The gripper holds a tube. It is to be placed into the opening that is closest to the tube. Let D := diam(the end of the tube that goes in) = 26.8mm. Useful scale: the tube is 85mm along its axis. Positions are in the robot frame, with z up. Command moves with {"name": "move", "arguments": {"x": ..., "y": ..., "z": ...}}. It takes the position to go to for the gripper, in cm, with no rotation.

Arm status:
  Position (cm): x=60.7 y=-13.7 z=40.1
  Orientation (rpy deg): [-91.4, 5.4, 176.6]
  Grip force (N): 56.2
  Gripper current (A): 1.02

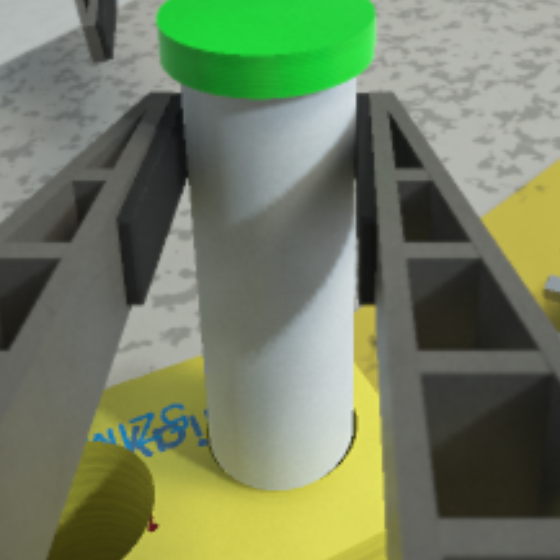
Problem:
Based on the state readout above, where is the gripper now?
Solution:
x=60.7 y=-13.7 z=40.1
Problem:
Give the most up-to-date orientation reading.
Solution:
[-91.4, 5.4, 176.6]
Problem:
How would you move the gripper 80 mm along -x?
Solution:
{"name": "move", "arguments": {"x": 52.7, "y": -13.7, "z": 40.1}}
